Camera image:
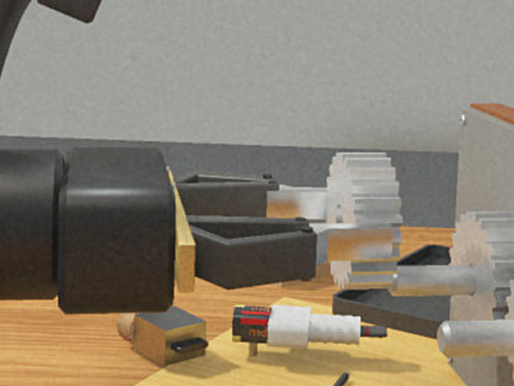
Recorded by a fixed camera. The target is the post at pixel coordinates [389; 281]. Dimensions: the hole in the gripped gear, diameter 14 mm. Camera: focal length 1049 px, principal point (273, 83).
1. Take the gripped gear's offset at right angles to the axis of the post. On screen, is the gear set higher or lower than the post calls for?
higher
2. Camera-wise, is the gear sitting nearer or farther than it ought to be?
farther
